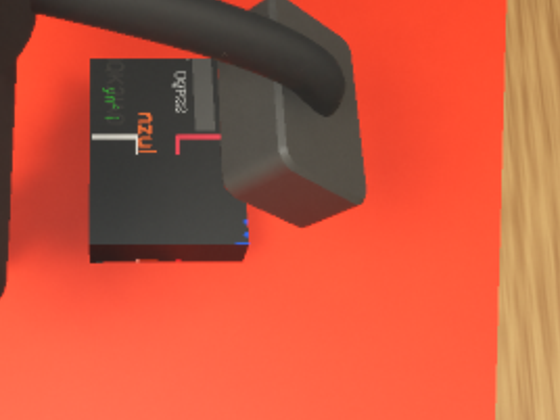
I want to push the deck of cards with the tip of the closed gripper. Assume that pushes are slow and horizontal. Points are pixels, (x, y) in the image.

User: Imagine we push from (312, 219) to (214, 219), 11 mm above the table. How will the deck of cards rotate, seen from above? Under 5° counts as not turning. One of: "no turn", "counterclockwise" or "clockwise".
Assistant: clockwise
